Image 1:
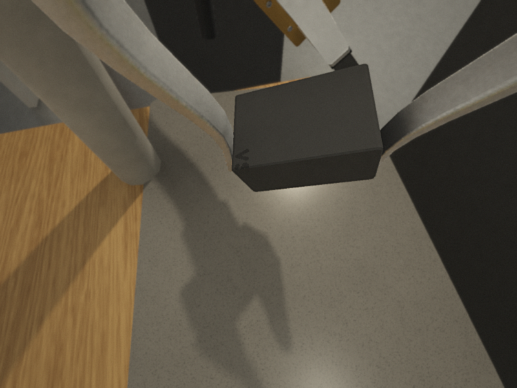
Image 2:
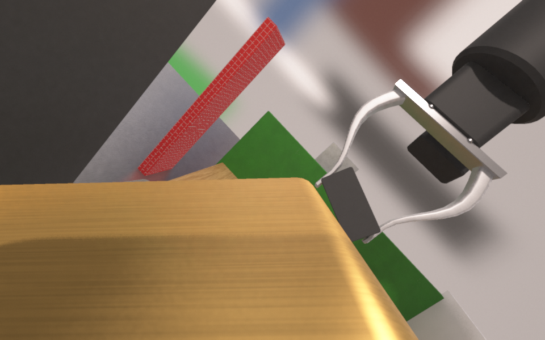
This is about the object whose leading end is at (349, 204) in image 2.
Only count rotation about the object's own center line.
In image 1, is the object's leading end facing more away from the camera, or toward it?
away
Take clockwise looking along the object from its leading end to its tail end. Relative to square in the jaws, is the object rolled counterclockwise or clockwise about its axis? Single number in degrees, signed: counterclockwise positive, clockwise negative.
-18.3
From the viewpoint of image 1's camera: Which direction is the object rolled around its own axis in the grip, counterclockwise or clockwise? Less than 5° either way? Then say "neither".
counterclockwise
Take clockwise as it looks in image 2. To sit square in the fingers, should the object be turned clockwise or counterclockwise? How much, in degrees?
counterclockwise, 18.3°
